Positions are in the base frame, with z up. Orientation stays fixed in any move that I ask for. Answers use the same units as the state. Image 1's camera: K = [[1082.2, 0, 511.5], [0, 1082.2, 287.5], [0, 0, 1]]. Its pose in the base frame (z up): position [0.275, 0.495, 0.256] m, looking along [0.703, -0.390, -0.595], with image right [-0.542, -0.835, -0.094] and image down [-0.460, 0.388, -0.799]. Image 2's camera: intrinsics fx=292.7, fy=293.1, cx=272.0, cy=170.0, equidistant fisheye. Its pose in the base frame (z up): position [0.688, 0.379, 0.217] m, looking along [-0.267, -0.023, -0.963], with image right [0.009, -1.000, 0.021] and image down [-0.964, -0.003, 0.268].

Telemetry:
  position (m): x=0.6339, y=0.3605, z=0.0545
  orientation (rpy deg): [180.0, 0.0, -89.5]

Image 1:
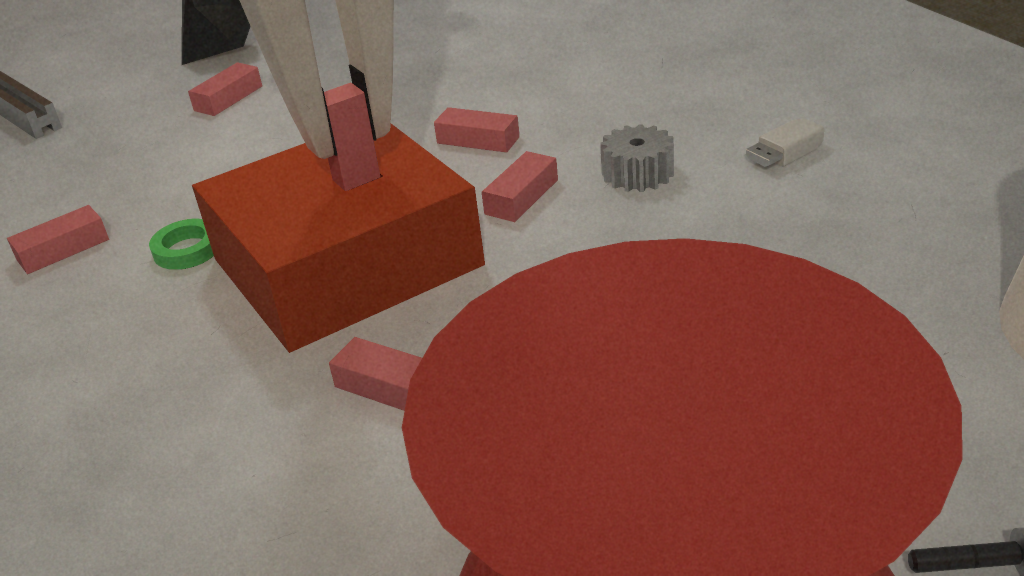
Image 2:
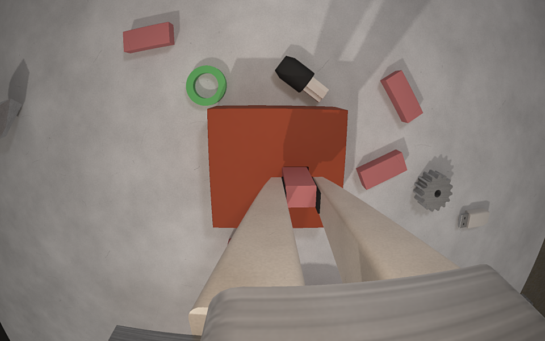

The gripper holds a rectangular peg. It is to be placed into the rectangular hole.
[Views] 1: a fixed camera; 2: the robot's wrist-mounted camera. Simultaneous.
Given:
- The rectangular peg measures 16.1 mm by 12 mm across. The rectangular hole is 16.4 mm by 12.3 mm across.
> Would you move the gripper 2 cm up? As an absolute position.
x=0.6339, y=0.3605, z=0.0745
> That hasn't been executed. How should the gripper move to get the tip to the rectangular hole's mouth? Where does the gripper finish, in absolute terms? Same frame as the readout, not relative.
x=0.6341, y=0.3594, z=0.0543
